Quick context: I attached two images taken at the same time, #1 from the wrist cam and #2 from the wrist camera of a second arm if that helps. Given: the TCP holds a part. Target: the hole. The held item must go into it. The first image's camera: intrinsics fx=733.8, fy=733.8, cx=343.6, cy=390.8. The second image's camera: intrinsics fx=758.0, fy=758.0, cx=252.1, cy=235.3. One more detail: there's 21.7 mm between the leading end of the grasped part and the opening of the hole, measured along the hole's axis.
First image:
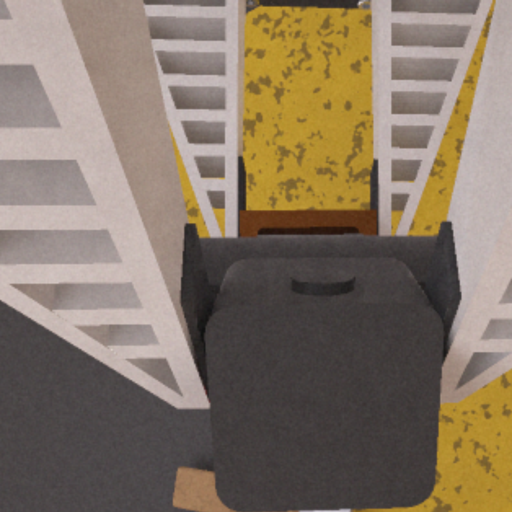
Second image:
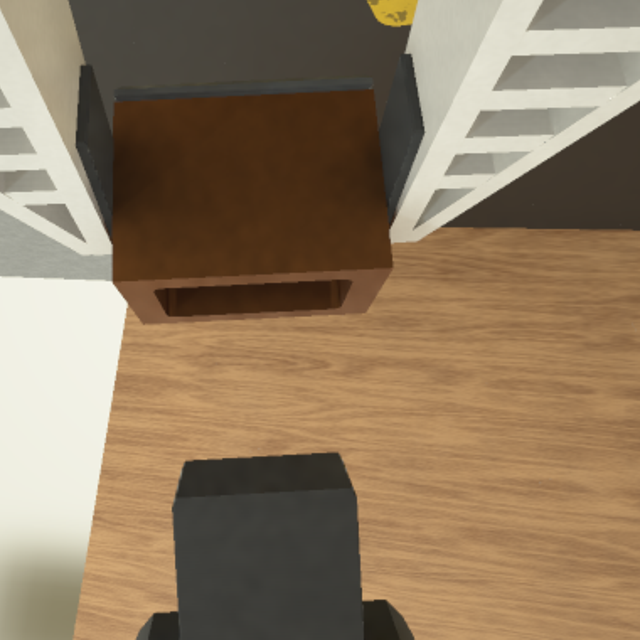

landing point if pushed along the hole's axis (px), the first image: (309, 279)
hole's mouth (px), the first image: (309, 261)
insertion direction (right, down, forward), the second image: [-0.05, -0.95, 0.31]
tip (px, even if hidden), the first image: (310, 267)
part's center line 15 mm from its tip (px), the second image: (269, 588)
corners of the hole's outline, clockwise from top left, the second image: (151, 289), (354, 278), (340, 308), (167, 317)
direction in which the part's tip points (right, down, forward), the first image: [-0.06, -0.38, 0.92]
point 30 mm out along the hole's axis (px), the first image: (310, 239)
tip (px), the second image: (262, 473)
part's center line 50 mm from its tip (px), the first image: (318, 342)

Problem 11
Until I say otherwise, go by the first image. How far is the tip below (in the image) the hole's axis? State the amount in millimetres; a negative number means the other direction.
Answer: +4.3

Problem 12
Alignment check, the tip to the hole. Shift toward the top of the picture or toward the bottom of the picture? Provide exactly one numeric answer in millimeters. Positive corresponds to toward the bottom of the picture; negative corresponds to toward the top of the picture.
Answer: -4.3

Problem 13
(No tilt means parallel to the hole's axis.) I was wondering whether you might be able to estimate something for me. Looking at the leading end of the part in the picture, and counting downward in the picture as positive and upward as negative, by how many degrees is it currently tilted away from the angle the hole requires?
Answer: -20.2°

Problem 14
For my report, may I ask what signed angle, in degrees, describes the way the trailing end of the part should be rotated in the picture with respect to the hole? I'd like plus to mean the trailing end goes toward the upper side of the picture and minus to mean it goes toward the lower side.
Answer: +20.2°
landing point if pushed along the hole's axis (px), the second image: (254, 306)
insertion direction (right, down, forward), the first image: [-0.06, -0.03, 1.00]

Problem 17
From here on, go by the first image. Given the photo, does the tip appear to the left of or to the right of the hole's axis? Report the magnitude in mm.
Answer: right, 0.1 mm
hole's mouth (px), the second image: (253, 299)

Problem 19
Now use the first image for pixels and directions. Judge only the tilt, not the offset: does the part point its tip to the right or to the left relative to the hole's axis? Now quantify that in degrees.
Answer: left, 0.7 degrees
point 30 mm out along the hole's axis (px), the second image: (266, 546)
